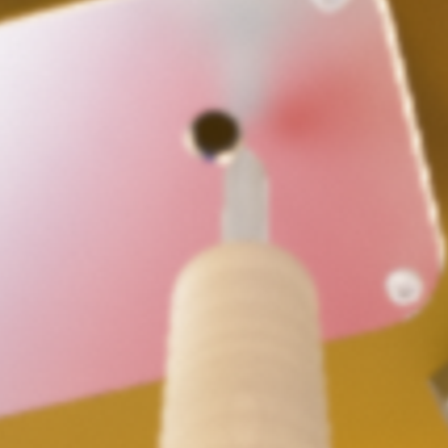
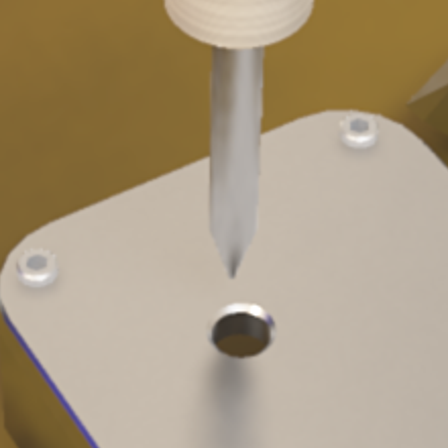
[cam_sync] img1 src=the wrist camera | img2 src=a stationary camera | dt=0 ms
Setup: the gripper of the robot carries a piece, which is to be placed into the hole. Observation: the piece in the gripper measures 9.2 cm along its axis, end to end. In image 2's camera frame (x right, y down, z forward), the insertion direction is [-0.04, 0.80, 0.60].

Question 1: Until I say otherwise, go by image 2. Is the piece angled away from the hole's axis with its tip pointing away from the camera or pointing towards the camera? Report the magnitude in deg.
0°
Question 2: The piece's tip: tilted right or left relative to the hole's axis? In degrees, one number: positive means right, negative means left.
0
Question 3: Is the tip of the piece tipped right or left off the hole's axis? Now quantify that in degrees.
0°
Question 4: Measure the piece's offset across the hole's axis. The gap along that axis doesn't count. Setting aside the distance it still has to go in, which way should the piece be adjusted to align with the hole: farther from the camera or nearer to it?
Nearer
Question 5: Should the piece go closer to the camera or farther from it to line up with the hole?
Closer
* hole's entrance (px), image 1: x=215, y=135
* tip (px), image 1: x=245, y=149
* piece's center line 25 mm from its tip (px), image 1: x=245, y=251
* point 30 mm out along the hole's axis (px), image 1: x=209, y=257
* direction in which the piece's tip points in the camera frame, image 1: [0.00, -0.46, 0.89]
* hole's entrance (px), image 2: x=241, y=330
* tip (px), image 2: x=231, y=276
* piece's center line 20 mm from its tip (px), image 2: x=235, y=125
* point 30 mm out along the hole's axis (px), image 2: x=248, y=102
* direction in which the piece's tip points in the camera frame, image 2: [-0.04, 0.80, 0.60]
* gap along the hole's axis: 4.0 mm
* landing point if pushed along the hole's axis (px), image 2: x=230, y=304
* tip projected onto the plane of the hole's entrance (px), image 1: x=245, y=135
